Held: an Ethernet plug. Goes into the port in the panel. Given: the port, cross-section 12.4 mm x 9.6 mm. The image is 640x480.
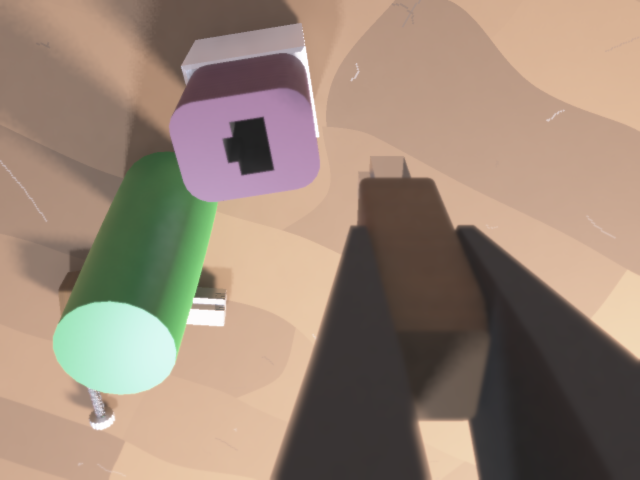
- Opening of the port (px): (252, 146)
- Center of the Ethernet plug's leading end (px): (385, 182)
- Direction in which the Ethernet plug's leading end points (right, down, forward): [-0.01, -0.50, 0.87]
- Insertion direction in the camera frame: [-0.05, -0.50, 0.87]
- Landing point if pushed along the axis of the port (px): (376, 158)
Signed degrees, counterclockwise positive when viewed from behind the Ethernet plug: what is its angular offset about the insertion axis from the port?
-9
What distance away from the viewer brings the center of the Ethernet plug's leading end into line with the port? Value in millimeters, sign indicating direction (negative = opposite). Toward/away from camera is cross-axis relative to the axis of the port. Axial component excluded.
-6.3
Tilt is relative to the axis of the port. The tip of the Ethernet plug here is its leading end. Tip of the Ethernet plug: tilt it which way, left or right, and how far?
2° to the left
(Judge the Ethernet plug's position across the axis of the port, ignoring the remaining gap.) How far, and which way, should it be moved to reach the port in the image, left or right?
26.3 mm left
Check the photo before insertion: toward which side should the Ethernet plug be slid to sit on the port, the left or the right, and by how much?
The left, 26.3 mm
